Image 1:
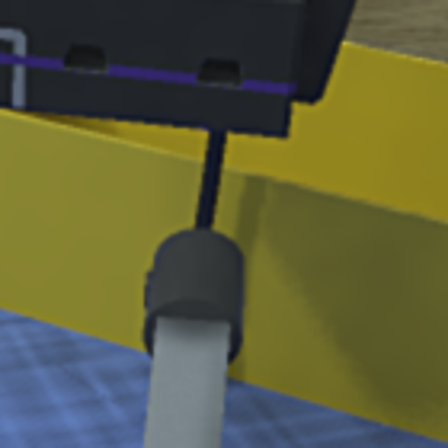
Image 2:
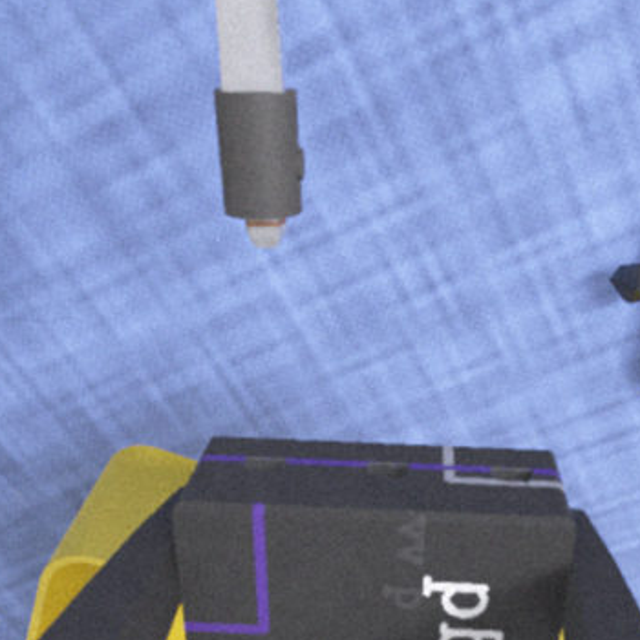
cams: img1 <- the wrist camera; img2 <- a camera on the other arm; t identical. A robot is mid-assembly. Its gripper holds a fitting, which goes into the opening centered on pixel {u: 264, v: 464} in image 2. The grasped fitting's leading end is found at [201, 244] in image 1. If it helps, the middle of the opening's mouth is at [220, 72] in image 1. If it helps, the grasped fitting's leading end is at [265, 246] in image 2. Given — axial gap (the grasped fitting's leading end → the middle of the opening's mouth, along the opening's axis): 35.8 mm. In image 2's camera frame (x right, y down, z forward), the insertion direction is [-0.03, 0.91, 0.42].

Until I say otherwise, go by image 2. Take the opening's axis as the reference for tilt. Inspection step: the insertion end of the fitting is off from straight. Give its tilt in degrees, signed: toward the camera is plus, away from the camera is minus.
-2°

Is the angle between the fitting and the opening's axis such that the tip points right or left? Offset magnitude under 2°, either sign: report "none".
none

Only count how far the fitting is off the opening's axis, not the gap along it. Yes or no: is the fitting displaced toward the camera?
No
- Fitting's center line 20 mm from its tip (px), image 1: [194, 319]
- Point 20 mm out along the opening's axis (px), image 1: [212, 128]
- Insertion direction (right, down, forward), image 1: [0.07, -0.54, 0.84]
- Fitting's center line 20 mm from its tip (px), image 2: [257, 120]
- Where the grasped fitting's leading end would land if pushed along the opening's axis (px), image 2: [273, 436]
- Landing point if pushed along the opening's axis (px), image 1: [215, 132]
